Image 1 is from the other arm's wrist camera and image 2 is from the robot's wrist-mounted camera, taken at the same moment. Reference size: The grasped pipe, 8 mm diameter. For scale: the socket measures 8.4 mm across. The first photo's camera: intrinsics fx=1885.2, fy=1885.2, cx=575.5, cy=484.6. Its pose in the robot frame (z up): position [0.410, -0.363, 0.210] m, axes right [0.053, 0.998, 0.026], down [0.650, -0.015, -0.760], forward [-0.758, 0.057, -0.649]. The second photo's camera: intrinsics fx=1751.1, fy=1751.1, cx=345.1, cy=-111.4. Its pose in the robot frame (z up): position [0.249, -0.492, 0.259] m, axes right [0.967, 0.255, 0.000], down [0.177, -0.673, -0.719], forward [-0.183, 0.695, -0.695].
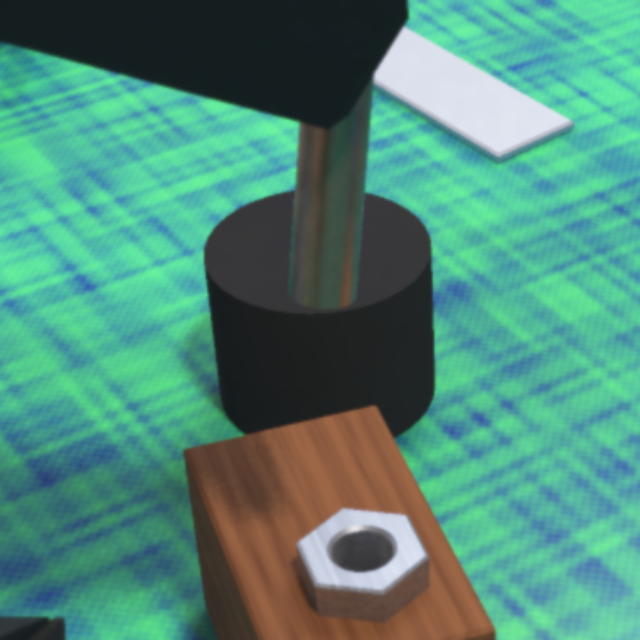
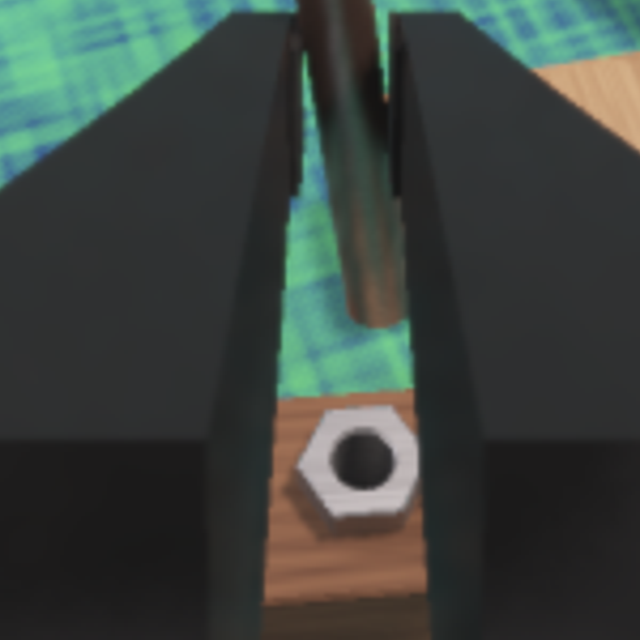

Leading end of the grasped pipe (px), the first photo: (322, 293)
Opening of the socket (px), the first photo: (362, 548)
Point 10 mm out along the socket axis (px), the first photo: (358, 492)
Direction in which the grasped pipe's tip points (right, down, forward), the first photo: [-0.14, 0.84, 0.52]
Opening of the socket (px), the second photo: (363, 458)
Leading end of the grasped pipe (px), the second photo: (379, 302)
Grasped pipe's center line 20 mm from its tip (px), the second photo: (361, 180)
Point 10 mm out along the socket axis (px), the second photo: (364, 421)
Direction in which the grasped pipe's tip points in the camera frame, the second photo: [0.11, 0.81, 0.57]
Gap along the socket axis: 0.0431 m
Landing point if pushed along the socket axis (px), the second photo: (375, 479)
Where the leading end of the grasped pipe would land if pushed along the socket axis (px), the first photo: (342, 560)
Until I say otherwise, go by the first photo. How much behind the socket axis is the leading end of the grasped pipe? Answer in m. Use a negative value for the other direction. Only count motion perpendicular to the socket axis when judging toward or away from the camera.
-0.0021
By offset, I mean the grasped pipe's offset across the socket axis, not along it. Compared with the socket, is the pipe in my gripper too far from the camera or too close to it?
It's too close to the camera.
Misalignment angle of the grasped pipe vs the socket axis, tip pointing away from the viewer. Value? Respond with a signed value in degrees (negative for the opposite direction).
-8
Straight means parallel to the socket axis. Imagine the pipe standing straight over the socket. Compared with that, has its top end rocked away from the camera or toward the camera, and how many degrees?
Away from the camera, 8 degrees.
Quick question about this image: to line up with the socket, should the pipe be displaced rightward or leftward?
It should be displaced rightward.
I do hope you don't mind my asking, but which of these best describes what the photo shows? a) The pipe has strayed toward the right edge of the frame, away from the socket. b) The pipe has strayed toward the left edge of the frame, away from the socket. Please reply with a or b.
b
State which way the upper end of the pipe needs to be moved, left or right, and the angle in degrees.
Left, 7 degrees
